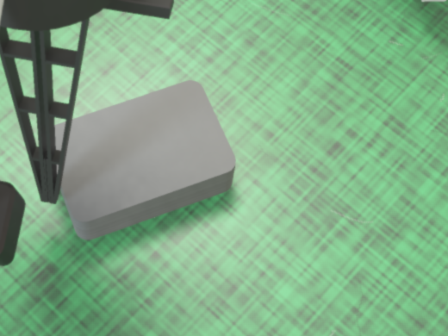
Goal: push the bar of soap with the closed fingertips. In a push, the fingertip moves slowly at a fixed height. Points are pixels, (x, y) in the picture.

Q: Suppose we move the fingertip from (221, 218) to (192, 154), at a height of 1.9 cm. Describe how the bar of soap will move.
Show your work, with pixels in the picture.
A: In the picture, it goes mostly up.
The center of mass is at (139, 159). Projected to the push's height, it's at (139, 152).
The push's line passes right of the center of mass.
Pushing up, right of the center of mass, turns it counterclockwise.
Answer: It slides, and turns counterclockwise by about 20° (seen from above).
